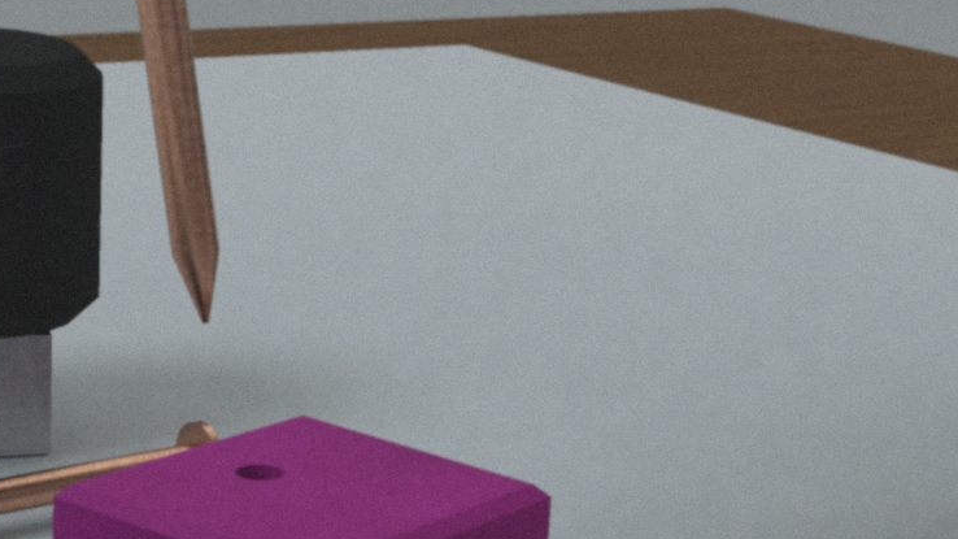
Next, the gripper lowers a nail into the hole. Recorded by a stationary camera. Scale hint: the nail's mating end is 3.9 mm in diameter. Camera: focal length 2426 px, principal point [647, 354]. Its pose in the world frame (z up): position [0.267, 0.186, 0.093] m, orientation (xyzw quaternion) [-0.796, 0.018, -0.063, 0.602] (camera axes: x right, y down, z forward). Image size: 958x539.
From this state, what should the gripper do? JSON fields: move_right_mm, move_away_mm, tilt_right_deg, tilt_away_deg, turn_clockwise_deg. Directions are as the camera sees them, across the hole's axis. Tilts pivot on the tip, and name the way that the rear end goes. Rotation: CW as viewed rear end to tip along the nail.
{"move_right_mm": 4.8, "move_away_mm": 5.4, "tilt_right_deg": 9, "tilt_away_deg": -7, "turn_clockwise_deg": 0}
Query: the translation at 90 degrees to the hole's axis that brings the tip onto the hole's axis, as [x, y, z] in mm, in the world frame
[4.6, 5.6, 0.0]
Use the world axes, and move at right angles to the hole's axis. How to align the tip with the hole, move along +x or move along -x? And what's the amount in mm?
4.6 mm +x
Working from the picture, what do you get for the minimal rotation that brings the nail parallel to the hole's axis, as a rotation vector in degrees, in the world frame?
[7, 10, 0]
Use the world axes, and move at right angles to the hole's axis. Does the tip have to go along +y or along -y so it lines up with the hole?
+y
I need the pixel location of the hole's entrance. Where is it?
[259, 472]
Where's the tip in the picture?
[205, 322]
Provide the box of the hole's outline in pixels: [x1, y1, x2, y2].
[234, 464, 284, 480]
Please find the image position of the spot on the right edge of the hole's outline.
[284, 473]
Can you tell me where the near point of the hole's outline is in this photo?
[259, 480]
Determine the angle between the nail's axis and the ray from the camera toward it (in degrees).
82.0
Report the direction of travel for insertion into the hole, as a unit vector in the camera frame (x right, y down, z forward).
[-0.08, 0.96, 0.27]
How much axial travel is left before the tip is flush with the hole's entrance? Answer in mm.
14.6 mm
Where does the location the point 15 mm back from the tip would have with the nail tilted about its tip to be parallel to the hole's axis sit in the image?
[211, 141]
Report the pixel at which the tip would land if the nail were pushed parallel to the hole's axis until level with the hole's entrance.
[200, 492]
